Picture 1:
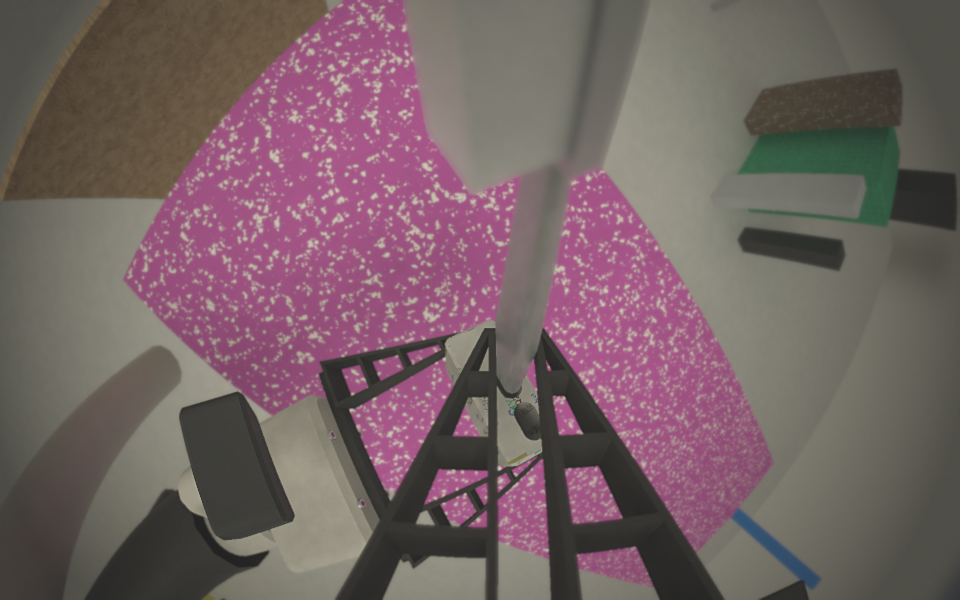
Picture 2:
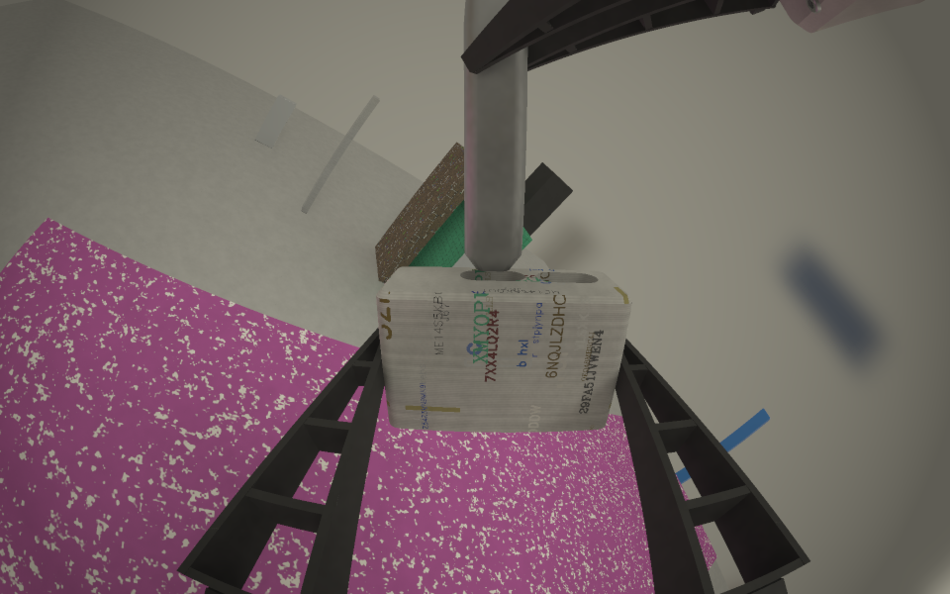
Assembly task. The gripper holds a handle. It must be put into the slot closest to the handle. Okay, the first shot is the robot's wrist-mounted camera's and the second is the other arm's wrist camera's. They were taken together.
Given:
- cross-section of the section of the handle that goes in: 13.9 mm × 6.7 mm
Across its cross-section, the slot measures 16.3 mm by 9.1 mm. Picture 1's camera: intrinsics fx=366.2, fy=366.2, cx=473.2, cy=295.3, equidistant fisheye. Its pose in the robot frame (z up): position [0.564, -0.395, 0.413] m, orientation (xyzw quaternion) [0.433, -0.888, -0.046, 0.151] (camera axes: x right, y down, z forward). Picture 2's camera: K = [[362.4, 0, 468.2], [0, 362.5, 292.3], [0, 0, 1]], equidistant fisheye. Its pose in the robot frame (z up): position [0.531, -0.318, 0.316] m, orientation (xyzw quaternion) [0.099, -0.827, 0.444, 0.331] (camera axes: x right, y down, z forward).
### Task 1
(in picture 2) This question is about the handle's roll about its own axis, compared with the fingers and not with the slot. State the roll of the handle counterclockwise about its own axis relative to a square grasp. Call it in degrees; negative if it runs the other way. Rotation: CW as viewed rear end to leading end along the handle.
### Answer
28
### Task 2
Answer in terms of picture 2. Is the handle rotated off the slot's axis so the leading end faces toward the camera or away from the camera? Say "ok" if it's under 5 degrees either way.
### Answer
away
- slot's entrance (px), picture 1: [506, 379]
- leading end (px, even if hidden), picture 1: [506, 378]
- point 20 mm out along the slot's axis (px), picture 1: [515, 365]
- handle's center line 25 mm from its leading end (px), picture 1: [510, 363]
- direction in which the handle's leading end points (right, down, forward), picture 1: [0.05, 0.41, 0.91]
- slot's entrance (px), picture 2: [492, 275]
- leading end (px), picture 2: [492, 268]
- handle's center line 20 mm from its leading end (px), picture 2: [494, 187]
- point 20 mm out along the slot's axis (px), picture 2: [494, 194]
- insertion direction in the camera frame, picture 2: [-0.01, 0.95, 0.32]
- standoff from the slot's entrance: 1.9 mm
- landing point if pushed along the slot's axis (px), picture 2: [492, 275]
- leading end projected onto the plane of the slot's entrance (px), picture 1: [506, 379]
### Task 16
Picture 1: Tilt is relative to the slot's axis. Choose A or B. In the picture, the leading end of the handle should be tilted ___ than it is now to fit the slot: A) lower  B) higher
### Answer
A
